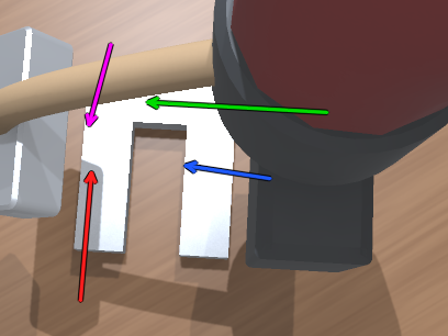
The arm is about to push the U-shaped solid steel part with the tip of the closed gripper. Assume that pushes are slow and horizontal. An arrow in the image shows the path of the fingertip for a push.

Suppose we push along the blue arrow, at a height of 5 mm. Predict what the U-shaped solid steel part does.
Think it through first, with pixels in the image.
The push goes from [269, 178] to [186, 165].
In the image, it goes mostly left.
The center of mass is at [158, 157].
The push's line passes through the center of mass.
Pushing left, through the center of mass, slides it with almost no turn.
Answer: It slides along with almost no turn.
